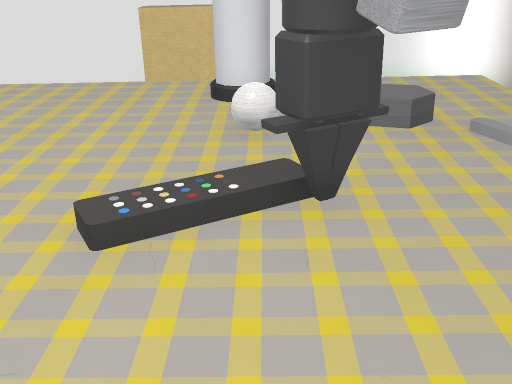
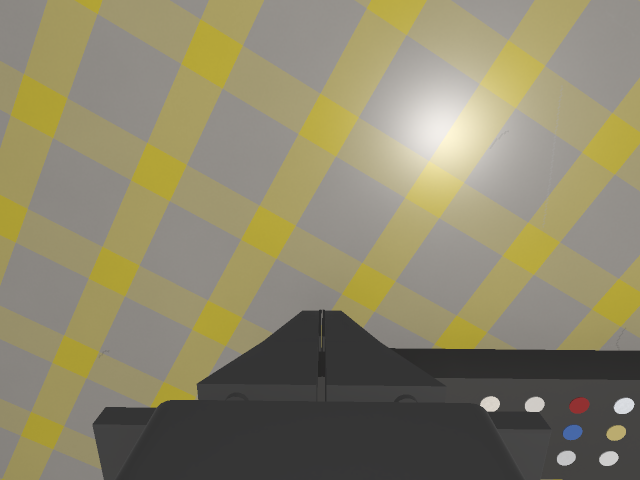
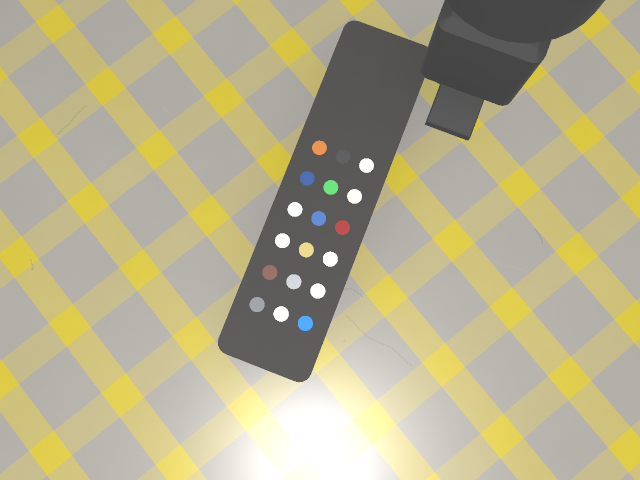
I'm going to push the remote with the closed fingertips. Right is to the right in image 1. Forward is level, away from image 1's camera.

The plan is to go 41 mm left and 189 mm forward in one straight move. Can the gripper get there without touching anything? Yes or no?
No
